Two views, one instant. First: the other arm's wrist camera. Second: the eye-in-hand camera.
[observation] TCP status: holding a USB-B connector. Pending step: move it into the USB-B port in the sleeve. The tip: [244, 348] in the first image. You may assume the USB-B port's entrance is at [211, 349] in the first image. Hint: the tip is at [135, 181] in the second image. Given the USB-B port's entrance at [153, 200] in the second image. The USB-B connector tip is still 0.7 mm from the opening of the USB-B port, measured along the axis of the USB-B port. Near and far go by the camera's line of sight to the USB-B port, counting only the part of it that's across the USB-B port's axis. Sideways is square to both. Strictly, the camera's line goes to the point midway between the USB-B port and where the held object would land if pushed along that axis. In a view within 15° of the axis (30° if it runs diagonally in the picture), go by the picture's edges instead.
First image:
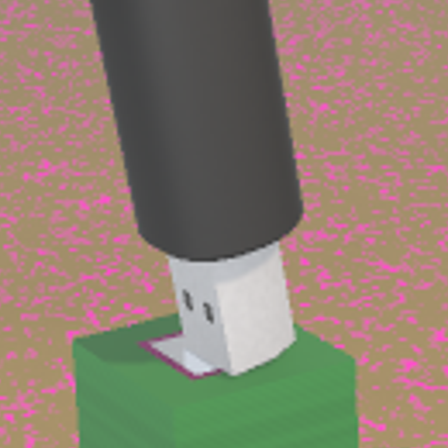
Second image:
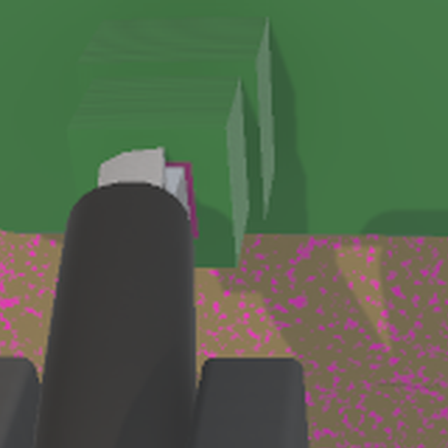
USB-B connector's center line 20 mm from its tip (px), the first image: [205, 138]
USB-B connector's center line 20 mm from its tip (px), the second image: [127, 285]
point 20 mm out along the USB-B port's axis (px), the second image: [117, 309]
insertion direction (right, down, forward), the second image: [0.00, -0.64, 0.77]
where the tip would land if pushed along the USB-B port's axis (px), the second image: [137, 177]
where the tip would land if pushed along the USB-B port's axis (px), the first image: [244, 355]

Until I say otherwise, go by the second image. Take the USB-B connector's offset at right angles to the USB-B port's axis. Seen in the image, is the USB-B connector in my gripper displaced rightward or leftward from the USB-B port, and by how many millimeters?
Leftward, 2.7 mm

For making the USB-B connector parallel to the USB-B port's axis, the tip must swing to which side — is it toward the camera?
yes

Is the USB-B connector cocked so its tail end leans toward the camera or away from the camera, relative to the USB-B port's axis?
toward

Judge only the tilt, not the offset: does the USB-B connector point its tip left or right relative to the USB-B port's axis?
left

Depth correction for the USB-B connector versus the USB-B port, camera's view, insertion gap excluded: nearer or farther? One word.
farther

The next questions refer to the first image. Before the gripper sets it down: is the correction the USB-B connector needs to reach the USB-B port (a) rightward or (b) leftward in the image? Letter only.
b
